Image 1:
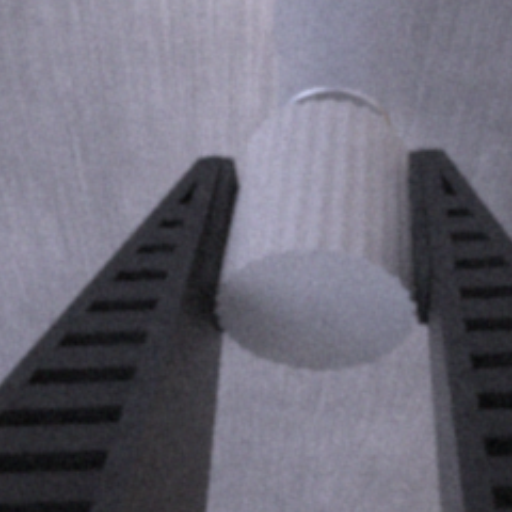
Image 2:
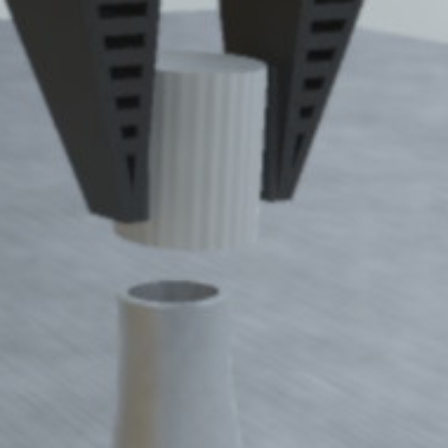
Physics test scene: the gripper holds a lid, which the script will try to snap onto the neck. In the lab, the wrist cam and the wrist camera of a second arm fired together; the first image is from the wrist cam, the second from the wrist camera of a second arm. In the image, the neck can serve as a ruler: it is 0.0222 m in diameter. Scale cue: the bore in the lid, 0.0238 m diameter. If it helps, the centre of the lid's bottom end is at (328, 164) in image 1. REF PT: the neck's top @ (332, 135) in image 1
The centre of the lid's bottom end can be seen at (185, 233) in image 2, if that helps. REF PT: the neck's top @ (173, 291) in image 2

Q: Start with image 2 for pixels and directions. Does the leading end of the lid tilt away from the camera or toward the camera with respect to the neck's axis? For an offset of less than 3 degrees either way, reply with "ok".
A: ok
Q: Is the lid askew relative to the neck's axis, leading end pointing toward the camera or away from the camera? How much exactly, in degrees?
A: away, 1 degree
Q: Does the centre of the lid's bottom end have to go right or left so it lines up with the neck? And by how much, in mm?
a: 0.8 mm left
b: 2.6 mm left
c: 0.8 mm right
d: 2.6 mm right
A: b
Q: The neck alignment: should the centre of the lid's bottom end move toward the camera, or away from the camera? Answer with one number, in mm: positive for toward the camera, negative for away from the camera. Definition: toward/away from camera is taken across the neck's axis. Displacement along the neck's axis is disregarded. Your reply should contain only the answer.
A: -3.3
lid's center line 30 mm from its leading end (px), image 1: (316, 304)
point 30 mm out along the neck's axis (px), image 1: (329, 261)
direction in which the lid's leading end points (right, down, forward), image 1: [0.01, -0.67, 0.74]
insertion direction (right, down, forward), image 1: [-0.02, -0.71, 0.71]
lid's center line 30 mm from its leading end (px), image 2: (191, 72)
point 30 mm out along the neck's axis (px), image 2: (170, 136)
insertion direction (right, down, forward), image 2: [-0.01, 0.91, 0.40]
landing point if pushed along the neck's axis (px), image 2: (186, 295)
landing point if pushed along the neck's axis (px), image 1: (330, 118)
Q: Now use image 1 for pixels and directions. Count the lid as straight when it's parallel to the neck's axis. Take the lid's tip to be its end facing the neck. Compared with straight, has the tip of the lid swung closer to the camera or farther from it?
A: farther
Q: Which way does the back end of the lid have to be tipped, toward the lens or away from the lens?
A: Away from the lens
